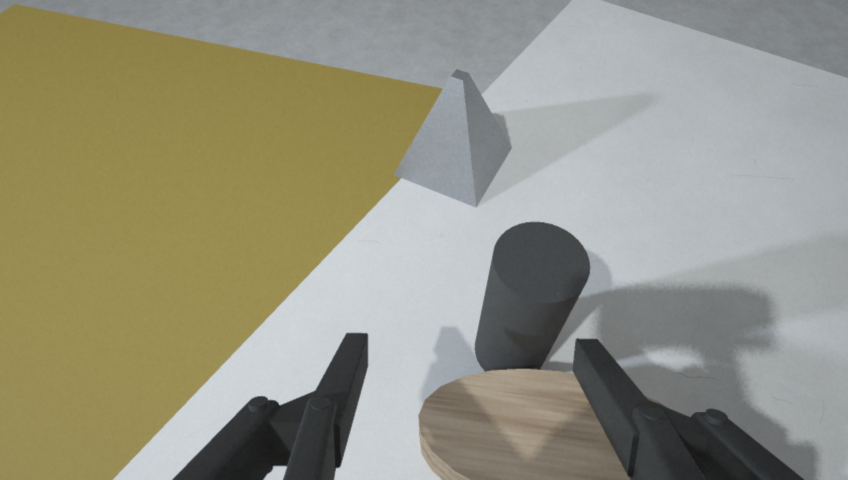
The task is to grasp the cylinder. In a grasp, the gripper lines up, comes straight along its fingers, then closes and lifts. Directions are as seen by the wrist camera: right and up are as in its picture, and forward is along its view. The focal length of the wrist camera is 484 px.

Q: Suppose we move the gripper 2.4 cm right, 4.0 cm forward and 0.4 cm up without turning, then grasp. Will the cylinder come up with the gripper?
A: Yes

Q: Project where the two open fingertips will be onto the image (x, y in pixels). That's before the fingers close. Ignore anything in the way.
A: (437, 318) and (601, 322)

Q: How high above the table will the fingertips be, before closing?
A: 4.3 cm
